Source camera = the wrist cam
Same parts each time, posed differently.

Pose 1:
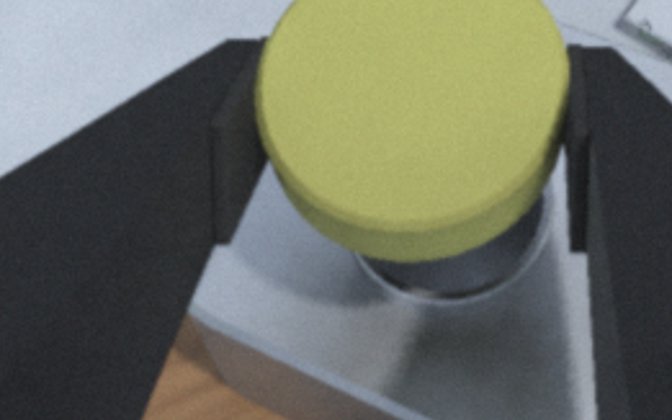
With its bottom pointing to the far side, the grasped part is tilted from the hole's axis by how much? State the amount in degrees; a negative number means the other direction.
3
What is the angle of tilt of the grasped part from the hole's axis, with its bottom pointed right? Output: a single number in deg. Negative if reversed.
1
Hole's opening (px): (448, 195)
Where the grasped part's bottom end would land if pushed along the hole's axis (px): (429, 198)

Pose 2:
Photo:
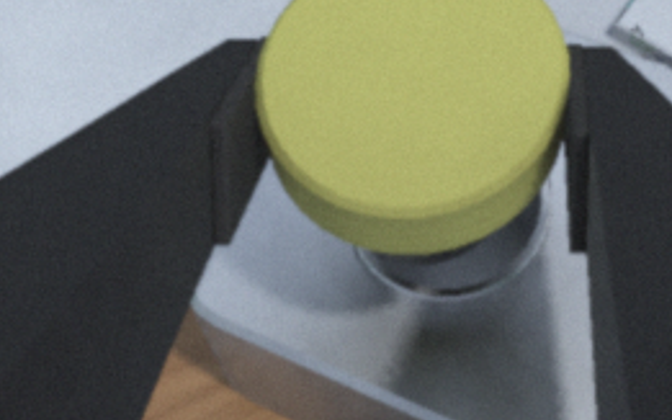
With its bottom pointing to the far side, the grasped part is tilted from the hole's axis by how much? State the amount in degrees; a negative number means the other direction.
0
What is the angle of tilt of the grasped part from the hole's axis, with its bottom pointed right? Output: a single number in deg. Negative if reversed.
0
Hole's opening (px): (449, 195)
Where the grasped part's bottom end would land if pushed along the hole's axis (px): (429, 220)

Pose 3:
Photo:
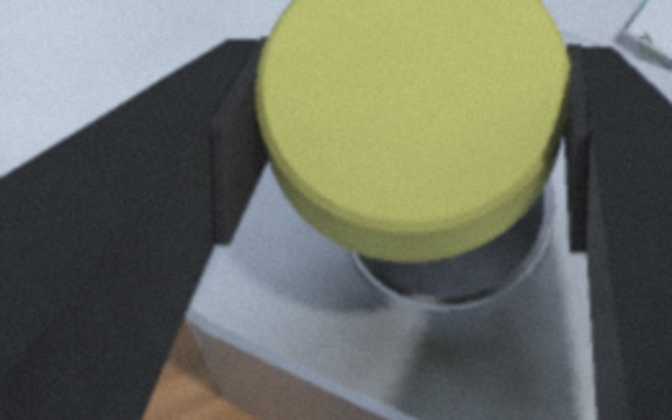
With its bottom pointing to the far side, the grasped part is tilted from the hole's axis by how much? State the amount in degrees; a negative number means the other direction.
5
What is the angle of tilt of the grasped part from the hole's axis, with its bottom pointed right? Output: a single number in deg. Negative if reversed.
-2
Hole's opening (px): (449, 201)
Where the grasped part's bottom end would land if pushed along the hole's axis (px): (419, 198)

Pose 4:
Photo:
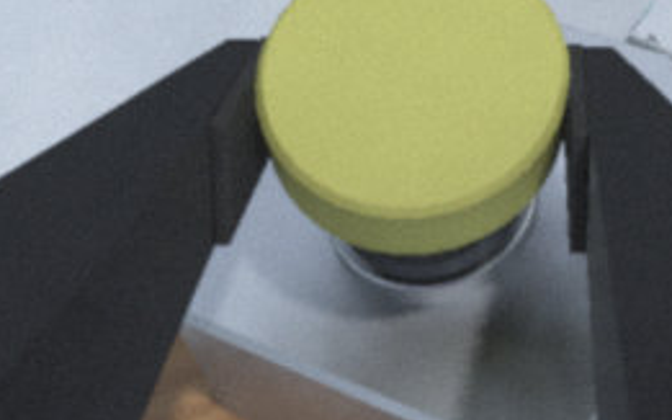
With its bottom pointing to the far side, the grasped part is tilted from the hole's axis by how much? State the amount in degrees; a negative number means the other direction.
6
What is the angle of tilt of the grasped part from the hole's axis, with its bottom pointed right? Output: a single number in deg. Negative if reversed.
-3
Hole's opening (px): (429, 185)
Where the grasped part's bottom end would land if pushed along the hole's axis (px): (429, 197)

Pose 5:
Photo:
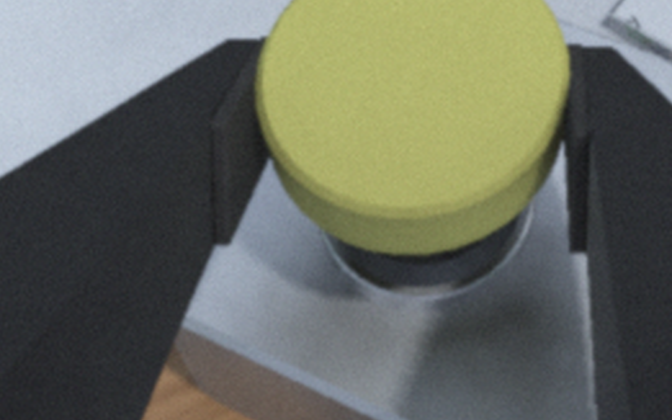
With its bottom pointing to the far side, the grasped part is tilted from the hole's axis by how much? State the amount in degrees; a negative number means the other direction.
0
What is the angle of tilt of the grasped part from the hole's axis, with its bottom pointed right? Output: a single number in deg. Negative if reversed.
0
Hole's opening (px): (426, 188)
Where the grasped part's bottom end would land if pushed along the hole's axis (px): (426, 188)

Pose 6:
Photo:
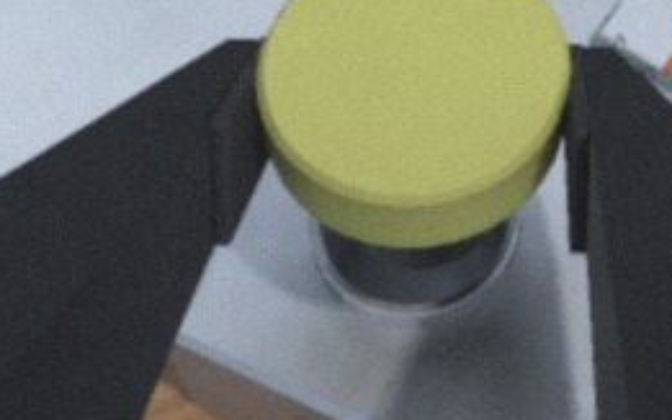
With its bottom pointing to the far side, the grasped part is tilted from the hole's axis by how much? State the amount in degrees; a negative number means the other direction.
-3
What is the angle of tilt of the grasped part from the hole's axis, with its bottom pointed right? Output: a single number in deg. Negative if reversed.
-2
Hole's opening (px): (414, 208)
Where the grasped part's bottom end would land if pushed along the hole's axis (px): (424, 217)

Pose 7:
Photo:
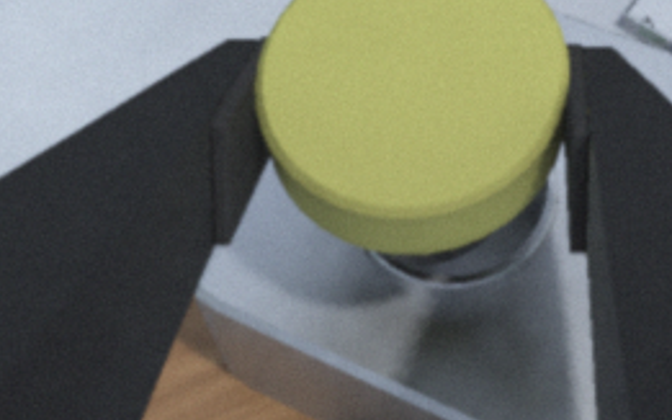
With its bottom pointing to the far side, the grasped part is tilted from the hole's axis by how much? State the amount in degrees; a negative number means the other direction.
0
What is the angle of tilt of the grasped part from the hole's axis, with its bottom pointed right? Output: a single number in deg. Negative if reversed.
1
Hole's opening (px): (453, 182)
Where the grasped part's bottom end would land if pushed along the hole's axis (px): (430, 207)

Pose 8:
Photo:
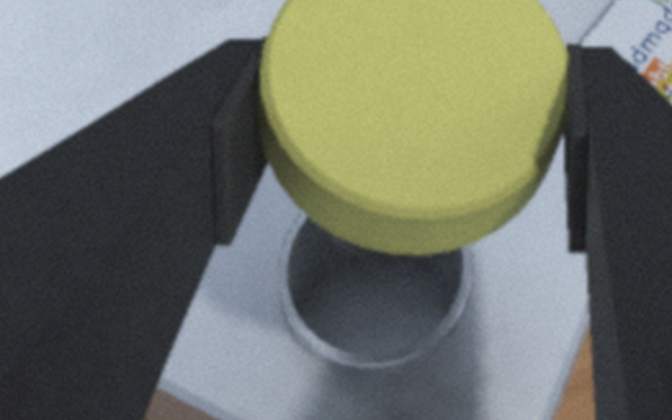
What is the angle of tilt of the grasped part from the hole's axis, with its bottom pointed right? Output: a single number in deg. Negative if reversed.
-6
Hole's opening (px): (375, 264)
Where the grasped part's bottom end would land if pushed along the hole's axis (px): (394, 270)
